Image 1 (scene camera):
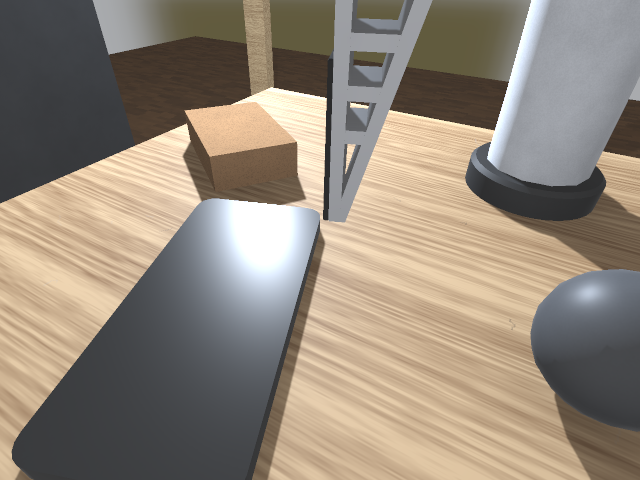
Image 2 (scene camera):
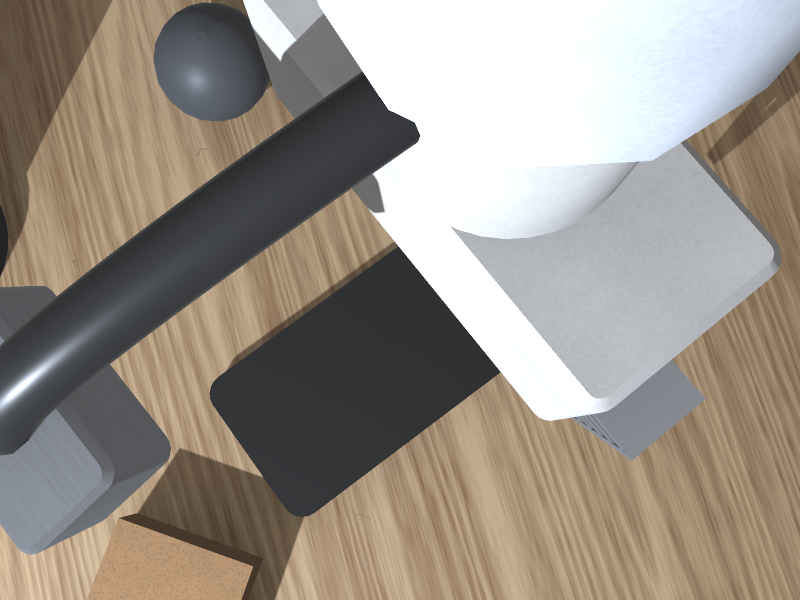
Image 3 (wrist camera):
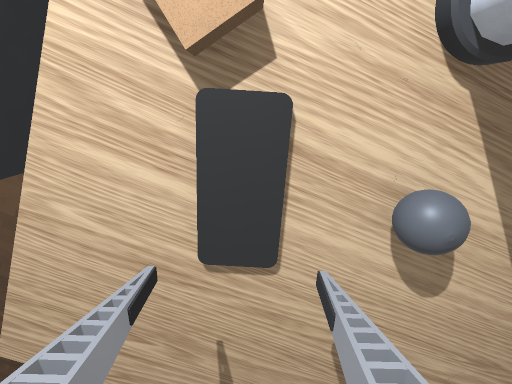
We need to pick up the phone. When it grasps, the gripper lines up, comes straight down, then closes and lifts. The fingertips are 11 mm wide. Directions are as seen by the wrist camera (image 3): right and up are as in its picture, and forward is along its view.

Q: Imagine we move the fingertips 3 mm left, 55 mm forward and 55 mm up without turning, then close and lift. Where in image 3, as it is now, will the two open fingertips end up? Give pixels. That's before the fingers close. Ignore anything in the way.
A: [177, 190] and [298, 194]

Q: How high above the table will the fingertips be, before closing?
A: 17 mm

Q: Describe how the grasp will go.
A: The fingers miss it, and close on air.

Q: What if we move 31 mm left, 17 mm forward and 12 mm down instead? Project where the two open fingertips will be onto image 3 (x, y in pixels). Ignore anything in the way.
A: [124, 282] and [268, 286]

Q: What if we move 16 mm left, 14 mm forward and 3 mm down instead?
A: [143, 270] and [290, 275]
